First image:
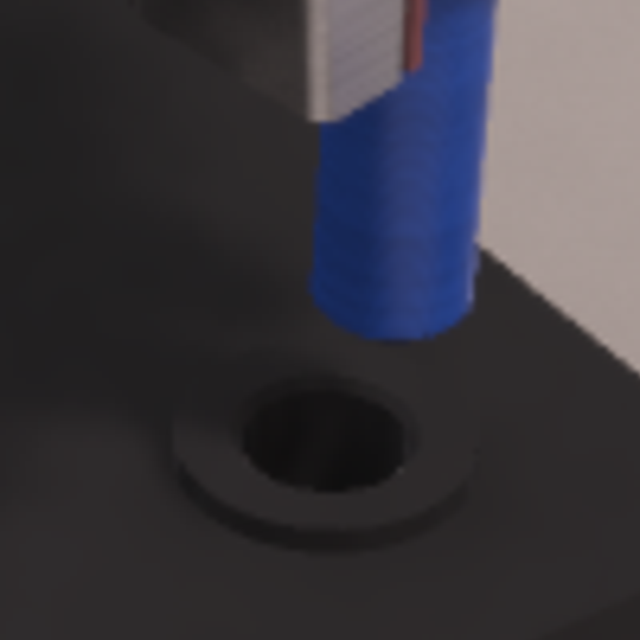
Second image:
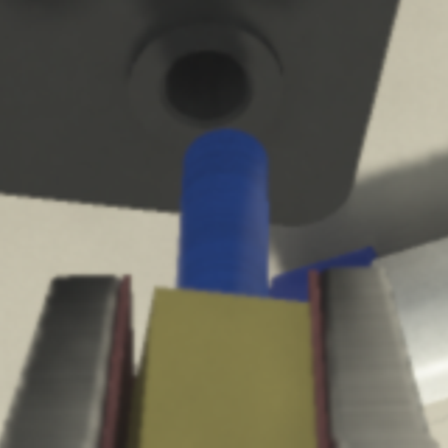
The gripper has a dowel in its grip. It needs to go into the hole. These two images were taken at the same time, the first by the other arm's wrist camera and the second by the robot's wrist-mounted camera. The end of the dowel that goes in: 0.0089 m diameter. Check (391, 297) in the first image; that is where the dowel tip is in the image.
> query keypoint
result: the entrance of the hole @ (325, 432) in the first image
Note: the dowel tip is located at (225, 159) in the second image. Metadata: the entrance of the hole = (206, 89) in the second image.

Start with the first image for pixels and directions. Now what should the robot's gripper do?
Shift the dowel 3 mm to the left. Then slide it straight in.
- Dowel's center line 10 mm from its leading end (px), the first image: (402, 152)
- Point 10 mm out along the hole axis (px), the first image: (333, 291)
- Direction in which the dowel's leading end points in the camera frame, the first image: [0.02, 0.76, 0.65]
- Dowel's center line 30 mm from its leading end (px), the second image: (219, 382)
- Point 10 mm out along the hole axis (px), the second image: (204, 144)
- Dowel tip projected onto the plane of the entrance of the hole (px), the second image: (226, 105)
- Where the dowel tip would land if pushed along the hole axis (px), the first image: (383, 434)
